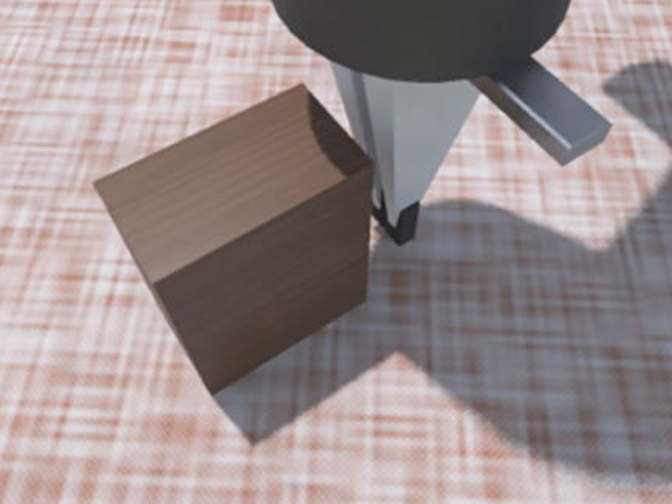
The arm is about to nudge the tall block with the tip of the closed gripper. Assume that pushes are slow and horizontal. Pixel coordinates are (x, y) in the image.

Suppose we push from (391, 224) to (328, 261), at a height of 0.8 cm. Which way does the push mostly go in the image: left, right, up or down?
left

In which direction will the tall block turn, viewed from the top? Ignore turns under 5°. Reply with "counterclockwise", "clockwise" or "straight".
straight
